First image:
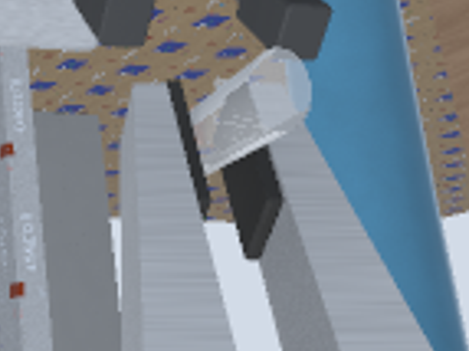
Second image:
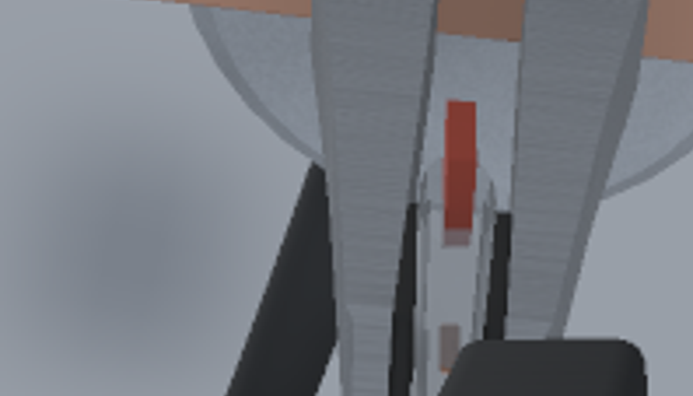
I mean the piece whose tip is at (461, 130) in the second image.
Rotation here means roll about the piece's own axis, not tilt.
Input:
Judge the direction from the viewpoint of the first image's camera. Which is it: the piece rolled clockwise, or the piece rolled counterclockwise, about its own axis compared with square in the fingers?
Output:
Clockwise
